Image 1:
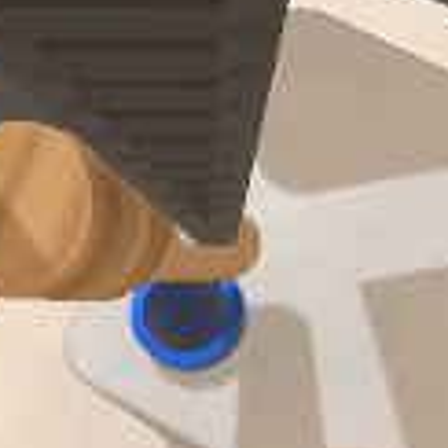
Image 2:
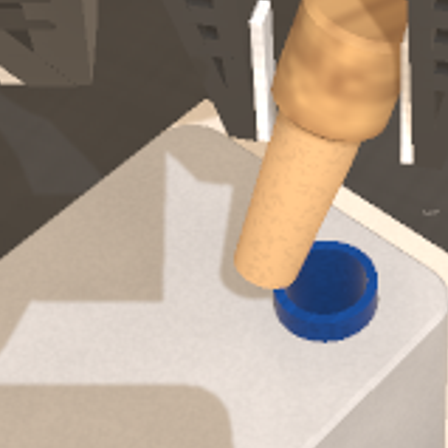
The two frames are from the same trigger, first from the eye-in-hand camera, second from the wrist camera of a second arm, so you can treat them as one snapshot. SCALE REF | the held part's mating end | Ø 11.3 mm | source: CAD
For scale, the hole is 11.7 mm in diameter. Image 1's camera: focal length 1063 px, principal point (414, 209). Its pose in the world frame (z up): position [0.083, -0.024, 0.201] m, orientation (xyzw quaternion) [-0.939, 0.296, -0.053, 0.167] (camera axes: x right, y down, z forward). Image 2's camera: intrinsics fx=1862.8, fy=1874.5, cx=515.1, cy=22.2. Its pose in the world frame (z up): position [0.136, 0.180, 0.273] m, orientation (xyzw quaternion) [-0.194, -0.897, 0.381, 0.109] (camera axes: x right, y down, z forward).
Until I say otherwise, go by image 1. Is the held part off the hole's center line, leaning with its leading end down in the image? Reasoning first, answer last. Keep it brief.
Leading end at (228, 244)
30 mm back along its center line: (94, 222)
If it were straight, that would be at (179, 149)
The difference has a component of 65.6 px down in the image
At about 9.4 px/mm, that's 65.6 / 9.4 = 7.0 mm
Its back end leans asin(7.0 / 30) = 13° that way, so its leading end points up in the image
Answer: No
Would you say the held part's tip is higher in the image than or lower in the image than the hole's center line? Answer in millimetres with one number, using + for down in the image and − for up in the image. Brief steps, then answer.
Leading end at (228, 244), hole at (186, 309)
Gap along the axis ≈ 9.1 mm
Pushed straight in, it lands at (239, 265)
Its miss has a component of 44.2 px up in the image
Scale that way ≈ 7.25 px/mm
Offset = 44.2 / 7.25 = 6.1 mm
Answer: -6.1
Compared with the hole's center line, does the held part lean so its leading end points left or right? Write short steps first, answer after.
Leading end at (228, 244)
30 mm back along its center line: (94, 222)
If it were straight, that would be at (179, 149)
The difference has a component of 83.1 px left
At about 10.05 px/mm, that's 83.1 / 10.05 = 8.3 mm
Its back end leans asin(8.3 / 30) = 16° that way, so its leading end points right
Answer: Right
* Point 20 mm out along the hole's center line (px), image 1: (151, 264)
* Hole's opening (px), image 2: (325, 281)
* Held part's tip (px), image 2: (265, 265)
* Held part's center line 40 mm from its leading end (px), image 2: (357, 31)
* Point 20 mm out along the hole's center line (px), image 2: (322, 186)
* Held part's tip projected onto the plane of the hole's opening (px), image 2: (268, 307)
